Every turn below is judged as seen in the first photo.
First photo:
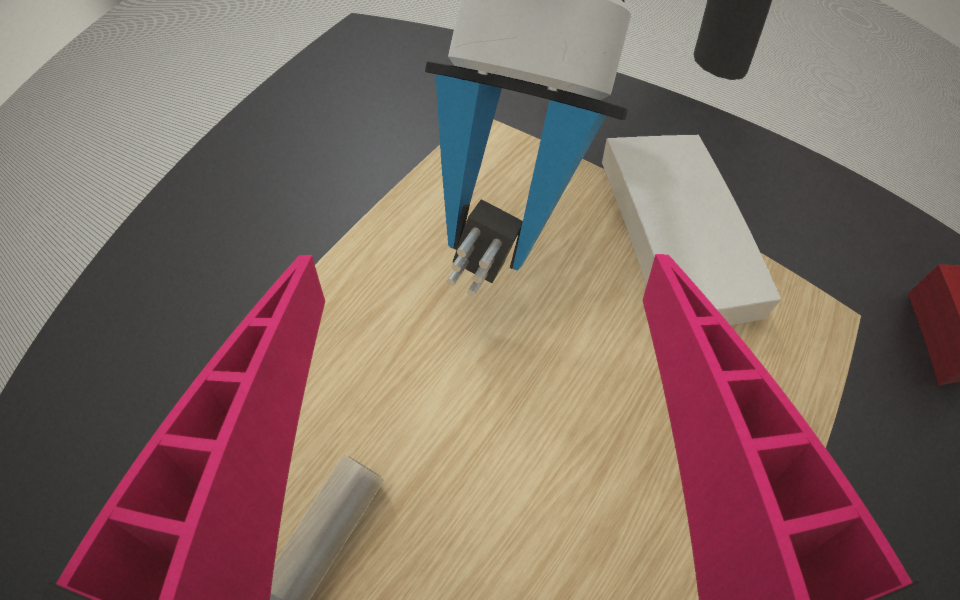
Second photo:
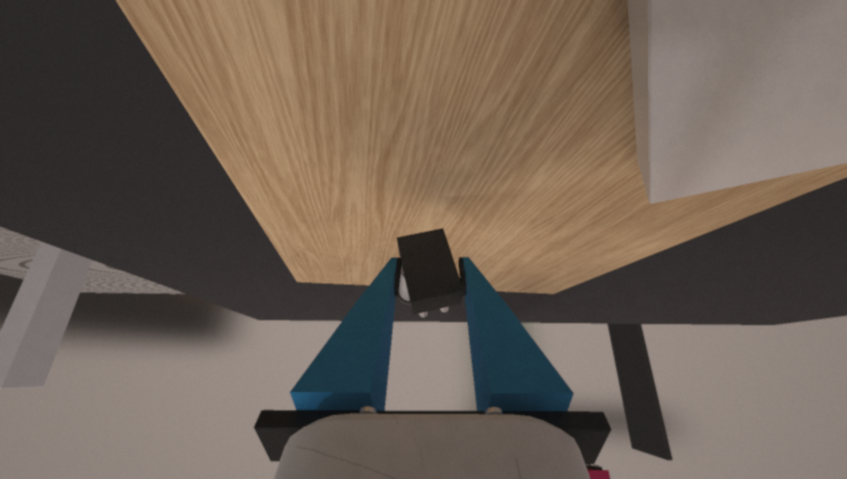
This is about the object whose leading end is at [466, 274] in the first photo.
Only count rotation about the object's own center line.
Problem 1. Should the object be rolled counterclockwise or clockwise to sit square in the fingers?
counterclockwise
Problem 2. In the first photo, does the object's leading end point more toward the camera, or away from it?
toward
